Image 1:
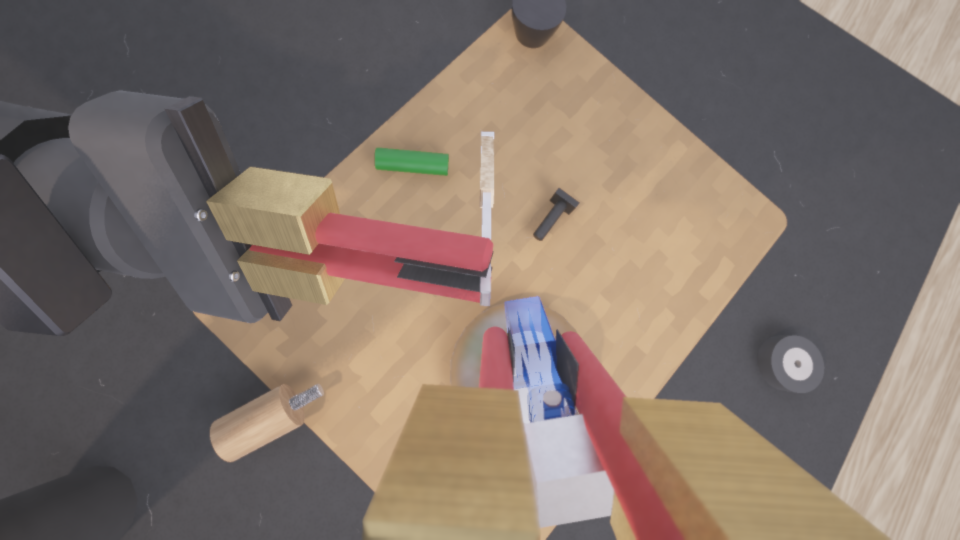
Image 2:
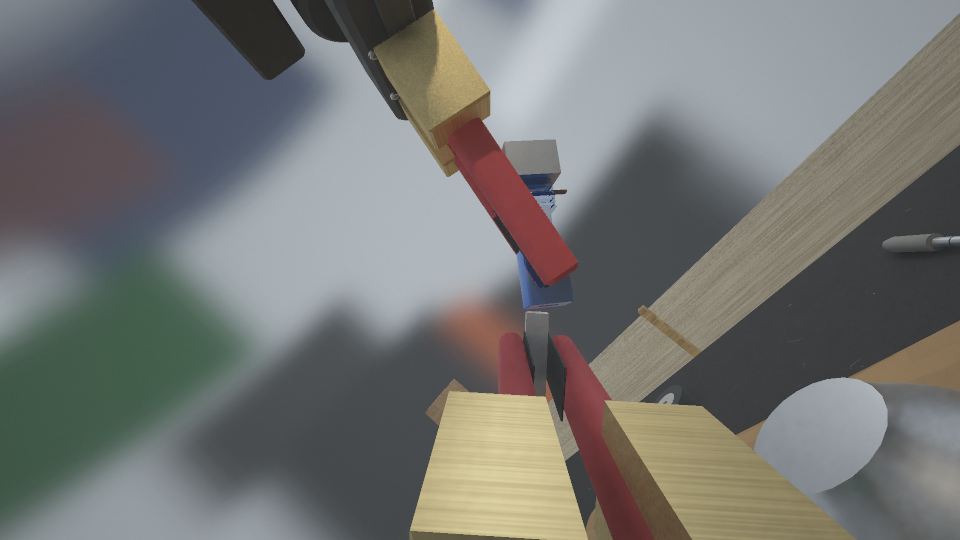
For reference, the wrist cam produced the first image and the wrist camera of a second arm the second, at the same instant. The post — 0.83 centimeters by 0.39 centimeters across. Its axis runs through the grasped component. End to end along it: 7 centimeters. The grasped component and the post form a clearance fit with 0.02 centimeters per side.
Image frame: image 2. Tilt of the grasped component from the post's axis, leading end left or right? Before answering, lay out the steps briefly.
Leading end at (548, 305)
50 mm back along its center line: (531, 192)
If it were straight, that would be at (553, 187)
The difference has a component of 21.3 px left
At about 2.33 px/mm, that's 21.3 / 2.33 = 9.1 mm
Its back end leans asin(9.1 / 50) = 10° that way, so its leading end points right
Answer: Right

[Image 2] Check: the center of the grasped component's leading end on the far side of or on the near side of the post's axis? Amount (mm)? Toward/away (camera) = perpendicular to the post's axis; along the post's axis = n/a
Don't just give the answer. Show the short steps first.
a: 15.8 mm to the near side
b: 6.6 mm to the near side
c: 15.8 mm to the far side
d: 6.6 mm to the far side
Image 2: leading end at (548, 305), post at (537, 311)
Image 1: leading end at (523, 316), post at (485, 299)
Let g be the gap along the axis, d the offset away from image 2's camera, and s the offset to the right in image 2
s ≈ 4.2 mm
In image 2 it looks 2.7 mm out along the axis: 1.0 g + 0.01 d = 2.7
In image 1 it looks 15.0 mm across the axis (right is positive): 0.99 d - 0.15 s = 15.0
Solving: g = 2.5 mm, d = 15.8 mm
Answer: c

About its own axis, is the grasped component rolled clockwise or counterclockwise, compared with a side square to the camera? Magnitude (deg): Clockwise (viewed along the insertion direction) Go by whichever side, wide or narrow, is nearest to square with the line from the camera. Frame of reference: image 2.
Counterclockwise, 16 deg

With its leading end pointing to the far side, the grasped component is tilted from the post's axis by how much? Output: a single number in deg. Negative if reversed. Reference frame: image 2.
-5

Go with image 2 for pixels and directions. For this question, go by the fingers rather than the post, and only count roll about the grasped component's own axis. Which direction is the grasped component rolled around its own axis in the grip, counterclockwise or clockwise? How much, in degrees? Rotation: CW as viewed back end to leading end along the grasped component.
Counterclockwise, 9 deg

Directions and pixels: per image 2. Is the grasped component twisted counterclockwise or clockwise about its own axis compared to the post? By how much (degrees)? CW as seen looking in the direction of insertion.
Counterclockwise, 8 deg

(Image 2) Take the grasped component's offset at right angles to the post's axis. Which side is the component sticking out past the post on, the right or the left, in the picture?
right
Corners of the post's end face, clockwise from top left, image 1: (482, 293), (488, 293), (488, 305), (481, 305)
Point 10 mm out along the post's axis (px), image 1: (484, 319)
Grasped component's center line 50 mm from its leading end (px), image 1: (555, 429)
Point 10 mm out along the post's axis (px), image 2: (538, 285)
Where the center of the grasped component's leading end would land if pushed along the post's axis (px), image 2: (548, 311)
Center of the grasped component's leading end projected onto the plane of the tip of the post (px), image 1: (522, 311)

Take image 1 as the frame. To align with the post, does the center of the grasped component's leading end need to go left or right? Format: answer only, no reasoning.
Left
